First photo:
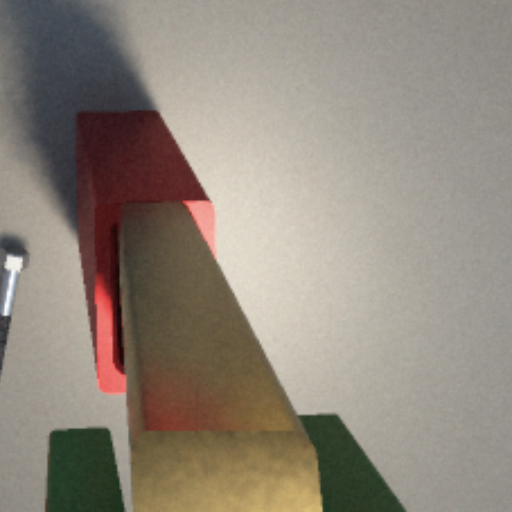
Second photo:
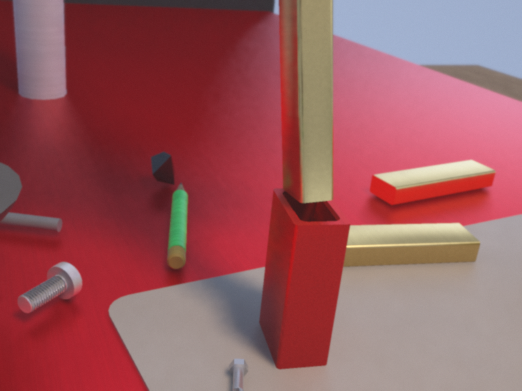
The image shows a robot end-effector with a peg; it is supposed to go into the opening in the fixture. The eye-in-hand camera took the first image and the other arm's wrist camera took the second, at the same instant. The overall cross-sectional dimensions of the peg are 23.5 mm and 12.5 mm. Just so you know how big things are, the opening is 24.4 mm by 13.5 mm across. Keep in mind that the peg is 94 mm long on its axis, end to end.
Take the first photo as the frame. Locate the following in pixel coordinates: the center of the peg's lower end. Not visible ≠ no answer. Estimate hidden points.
(157, 277)

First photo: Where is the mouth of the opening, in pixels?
(156, 296)

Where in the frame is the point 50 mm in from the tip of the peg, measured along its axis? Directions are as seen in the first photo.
(181, 386)

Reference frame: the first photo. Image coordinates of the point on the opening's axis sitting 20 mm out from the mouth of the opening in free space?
(176, 359)

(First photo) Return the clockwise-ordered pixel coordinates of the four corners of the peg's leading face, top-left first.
(115, 203), (189, 201), (200, 354), (123, 355)

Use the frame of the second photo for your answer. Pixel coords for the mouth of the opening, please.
(310, 205)

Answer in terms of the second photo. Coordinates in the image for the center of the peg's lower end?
(307, 193)

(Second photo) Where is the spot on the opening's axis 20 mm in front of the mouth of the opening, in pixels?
(317, 154)

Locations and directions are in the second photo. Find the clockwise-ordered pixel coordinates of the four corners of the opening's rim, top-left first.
(283, 192), (317, 191), (338, 219), (302, 220)

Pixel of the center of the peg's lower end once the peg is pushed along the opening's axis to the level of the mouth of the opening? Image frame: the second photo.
(306, 200)

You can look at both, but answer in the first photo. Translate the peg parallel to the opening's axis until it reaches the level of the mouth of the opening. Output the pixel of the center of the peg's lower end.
(154, 270)

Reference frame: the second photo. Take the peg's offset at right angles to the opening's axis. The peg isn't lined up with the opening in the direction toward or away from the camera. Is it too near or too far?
Too far

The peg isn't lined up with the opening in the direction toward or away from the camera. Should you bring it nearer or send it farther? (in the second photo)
Nearer

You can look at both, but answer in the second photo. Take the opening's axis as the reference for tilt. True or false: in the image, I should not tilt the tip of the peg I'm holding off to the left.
False

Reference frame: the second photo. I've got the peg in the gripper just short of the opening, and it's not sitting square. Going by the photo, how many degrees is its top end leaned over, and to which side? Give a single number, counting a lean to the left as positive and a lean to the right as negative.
8°

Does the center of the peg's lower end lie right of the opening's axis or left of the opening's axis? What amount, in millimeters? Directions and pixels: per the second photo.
Left, 1.7 mm

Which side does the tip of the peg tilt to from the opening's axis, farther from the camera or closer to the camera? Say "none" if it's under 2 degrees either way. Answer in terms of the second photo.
Closer

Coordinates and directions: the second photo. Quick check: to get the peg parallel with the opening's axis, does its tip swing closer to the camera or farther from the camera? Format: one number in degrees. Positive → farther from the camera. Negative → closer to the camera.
8

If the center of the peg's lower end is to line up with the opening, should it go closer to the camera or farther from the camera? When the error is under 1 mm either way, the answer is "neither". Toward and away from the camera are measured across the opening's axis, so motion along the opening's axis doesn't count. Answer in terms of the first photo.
Farther

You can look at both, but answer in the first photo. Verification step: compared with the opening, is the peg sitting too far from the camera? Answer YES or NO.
NO
